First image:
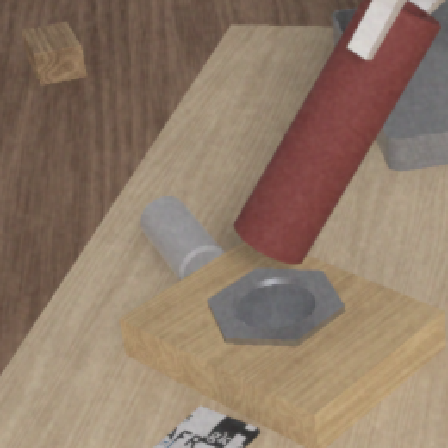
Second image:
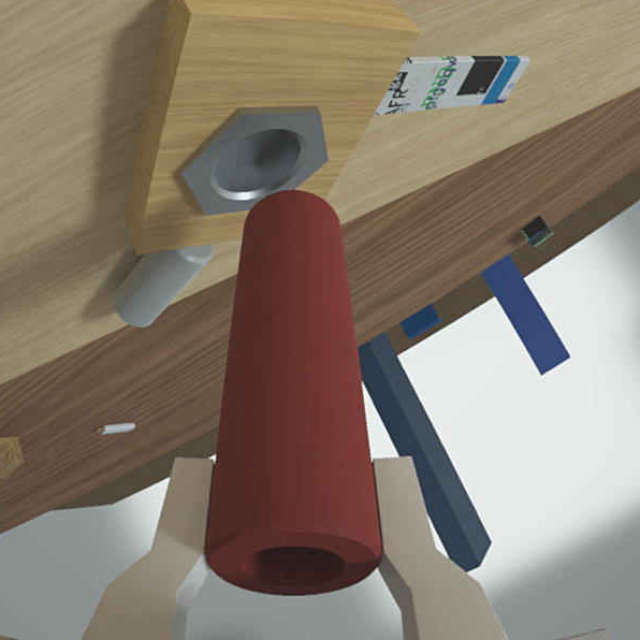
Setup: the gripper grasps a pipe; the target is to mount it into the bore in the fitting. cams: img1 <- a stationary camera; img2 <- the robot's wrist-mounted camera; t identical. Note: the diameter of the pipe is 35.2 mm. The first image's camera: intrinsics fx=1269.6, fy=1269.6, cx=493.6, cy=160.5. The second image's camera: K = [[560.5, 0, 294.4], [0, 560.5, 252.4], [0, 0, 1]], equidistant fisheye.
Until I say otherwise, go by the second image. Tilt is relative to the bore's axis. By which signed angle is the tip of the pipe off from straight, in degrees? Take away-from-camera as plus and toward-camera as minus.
+32.4°

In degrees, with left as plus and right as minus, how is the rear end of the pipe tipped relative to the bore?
+13.5°
